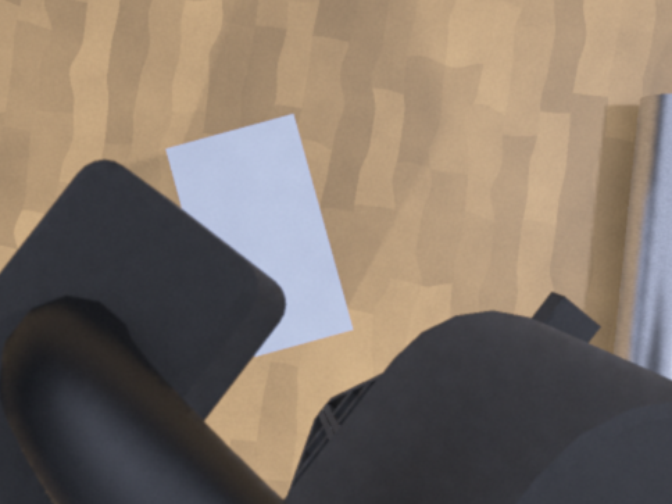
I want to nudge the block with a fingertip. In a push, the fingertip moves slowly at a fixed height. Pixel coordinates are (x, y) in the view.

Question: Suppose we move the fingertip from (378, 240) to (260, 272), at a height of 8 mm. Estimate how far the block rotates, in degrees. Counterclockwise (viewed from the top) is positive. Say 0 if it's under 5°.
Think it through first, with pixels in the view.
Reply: In the view, it goes mostly left.
The center of mass is at (258, 239).
The push's line passes below the center of mass.
Pushing left, below the center of mass, turns it clockwise.
Answer: -43
